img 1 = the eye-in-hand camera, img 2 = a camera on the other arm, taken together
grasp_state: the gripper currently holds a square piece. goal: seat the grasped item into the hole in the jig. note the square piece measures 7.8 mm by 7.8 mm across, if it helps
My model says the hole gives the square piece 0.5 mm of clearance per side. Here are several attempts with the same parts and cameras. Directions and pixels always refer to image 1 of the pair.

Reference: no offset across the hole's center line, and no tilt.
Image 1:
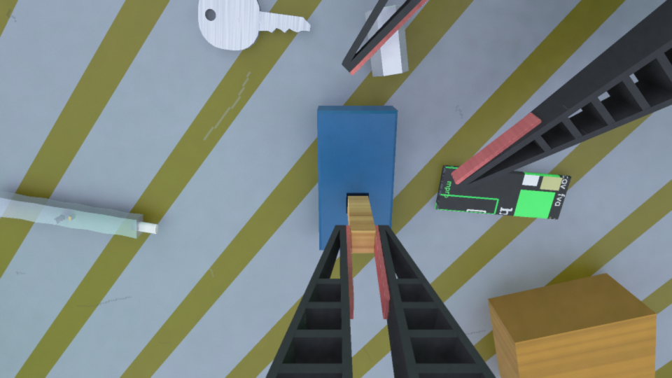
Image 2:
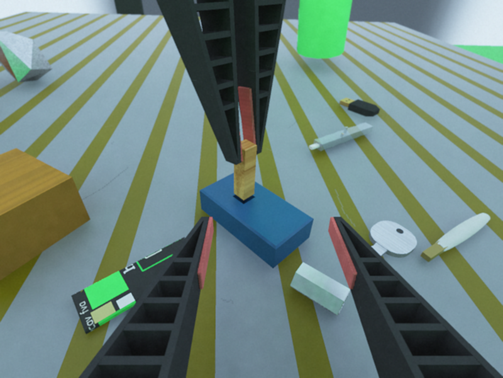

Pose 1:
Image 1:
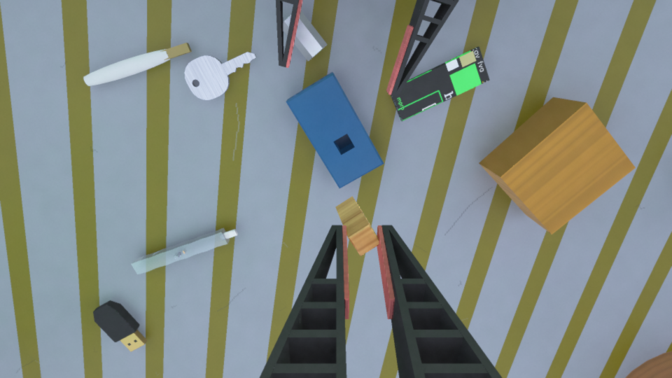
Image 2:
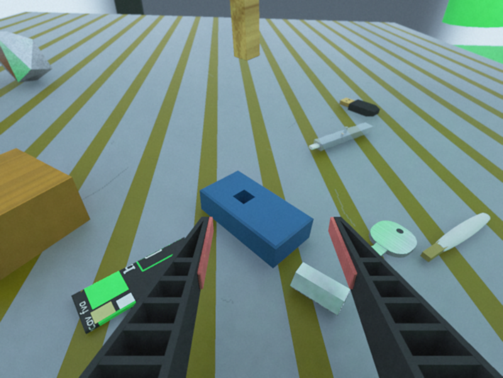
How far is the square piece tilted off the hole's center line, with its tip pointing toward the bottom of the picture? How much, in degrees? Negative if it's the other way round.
+3.2
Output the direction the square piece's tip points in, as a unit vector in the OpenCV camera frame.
[-0.13, -0.27, 0.95]

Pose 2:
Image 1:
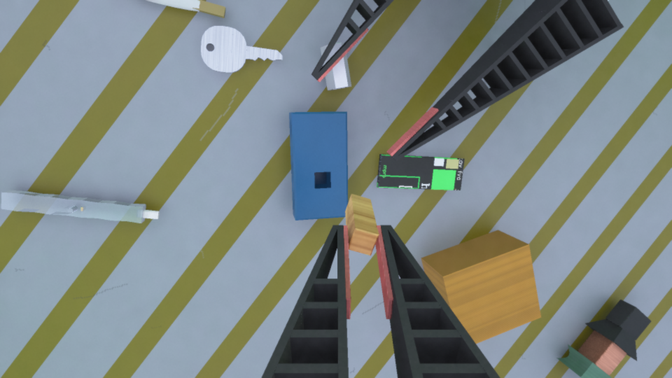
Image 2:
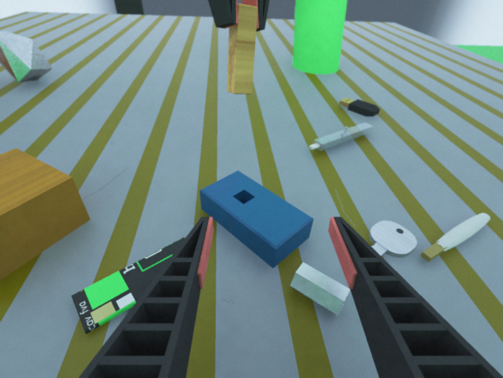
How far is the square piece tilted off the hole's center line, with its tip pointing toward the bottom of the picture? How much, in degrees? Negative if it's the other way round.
-9.1
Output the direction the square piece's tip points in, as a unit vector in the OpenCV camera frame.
[0.00, -0.34, 0.94]

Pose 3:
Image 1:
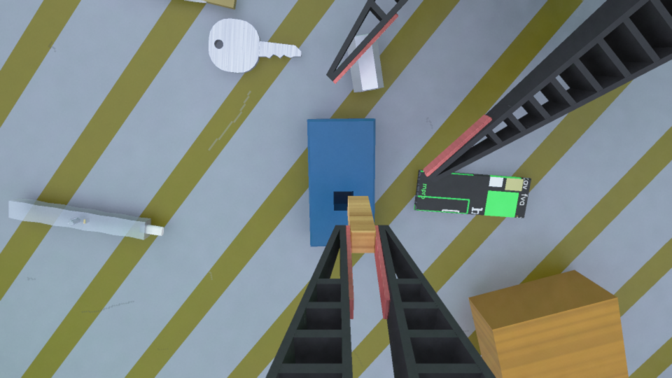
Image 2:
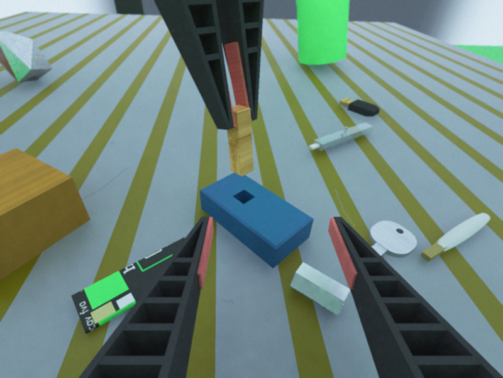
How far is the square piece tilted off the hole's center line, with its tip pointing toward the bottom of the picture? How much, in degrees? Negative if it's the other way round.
-8.3
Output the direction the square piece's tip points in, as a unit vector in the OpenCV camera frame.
[0.00, -0.34, 0.94]

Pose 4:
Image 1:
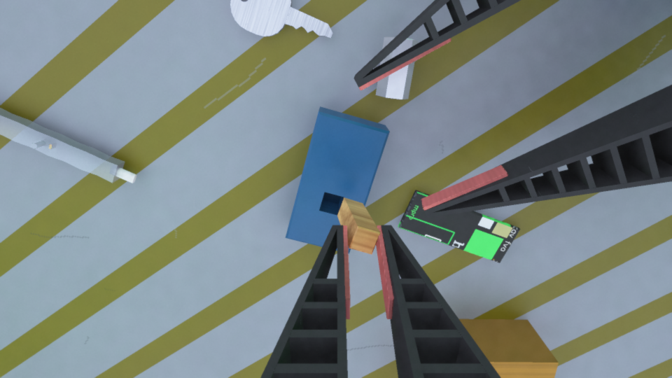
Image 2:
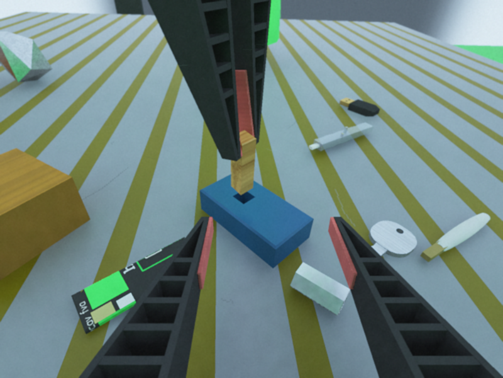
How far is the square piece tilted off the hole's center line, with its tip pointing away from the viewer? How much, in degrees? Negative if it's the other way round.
+3.9
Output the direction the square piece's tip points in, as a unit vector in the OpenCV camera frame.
[-0.12, -0.27, 0.96]

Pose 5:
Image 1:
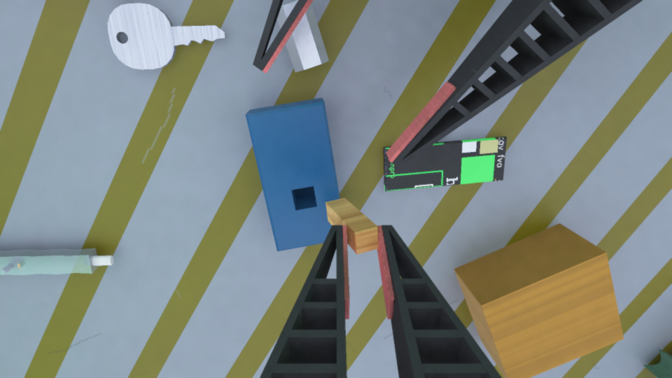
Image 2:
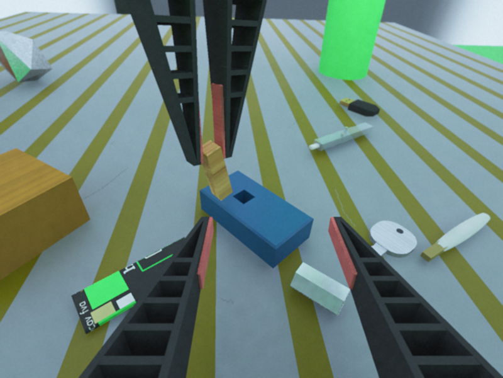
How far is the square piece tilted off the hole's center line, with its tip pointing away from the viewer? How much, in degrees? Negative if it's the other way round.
+0.2
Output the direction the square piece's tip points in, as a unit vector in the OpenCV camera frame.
[-0.32, -0.28, 0.91]
